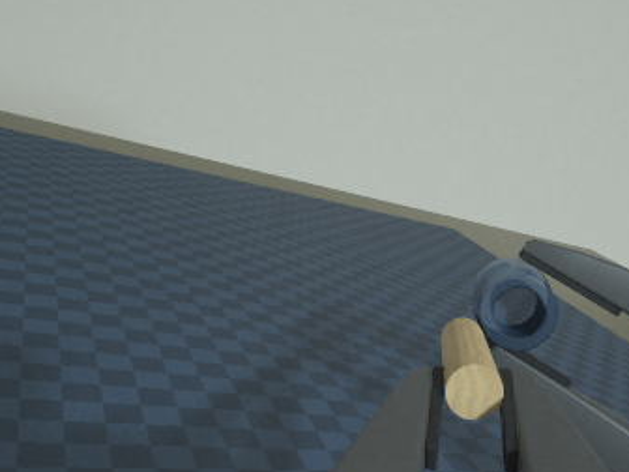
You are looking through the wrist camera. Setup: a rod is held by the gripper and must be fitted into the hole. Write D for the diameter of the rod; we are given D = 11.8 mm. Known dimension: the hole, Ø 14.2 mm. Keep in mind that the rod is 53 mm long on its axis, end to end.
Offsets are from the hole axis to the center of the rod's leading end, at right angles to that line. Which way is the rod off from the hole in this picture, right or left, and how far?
Left, 15.5 mm
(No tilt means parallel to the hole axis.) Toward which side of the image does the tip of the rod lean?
Left
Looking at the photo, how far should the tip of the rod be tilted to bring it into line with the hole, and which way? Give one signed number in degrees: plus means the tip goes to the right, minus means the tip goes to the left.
2°
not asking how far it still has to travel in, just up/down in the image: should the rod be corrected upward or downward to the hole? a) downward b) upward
b
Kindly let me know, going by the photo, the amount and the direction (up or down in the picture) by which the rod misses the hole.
Down, 6.9 mm
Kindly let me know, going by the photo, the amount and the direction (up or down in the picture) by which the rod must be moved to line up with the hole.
Up, 6.9 mm
